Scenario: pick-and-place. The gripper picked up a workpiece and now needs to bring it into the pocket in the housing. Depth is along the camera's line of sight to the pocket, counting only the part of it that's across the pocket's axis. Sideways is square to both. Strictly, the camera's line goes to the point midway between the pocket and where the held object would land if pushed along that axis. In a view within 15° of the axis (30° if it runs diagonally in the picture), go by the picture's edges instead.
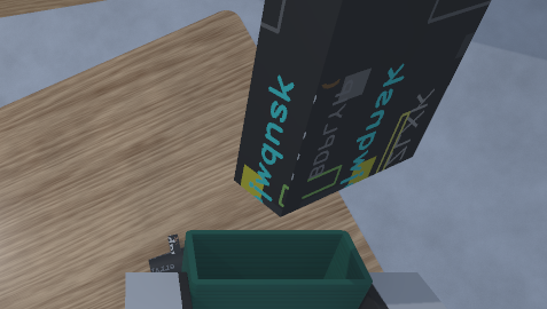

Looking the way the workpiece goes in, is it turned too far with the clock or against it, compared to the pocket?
Against it
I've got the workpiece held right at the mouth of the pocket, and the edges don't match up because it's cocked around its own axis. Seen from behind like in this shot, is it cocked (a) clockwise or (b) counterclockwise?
b
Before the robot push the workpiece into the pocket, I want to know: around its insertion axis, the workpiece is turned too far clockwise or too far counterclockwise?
Too far counterclockwise
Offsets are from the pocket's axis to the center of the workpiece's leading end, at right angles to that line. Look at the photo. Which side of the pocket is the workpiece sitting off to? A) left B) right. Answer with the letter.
B
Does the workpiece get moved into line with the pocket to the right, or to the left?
left
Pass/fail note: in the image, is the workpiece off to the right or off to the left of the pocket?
Off to the right
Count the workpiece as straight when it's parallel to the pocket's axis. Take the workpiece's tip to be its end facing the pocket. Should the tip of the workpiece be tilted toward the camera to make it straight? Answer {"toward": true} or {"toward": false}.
{"toward": true}
